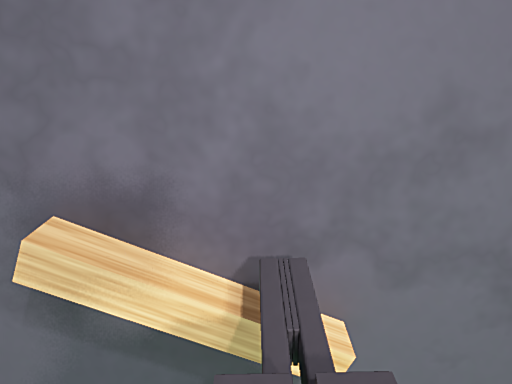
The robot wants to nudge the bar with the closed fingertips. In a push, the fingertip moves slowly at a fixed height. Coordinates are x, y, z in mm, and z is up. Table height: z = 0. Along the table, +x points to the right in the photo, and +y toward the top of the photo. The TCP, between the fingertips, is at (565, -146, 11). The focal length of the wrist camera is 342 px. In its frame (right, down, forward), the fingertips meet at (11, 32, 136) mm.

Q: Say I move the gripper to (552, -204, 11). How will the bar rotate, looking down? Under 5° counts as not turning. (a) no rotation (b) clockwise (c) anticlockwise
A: b
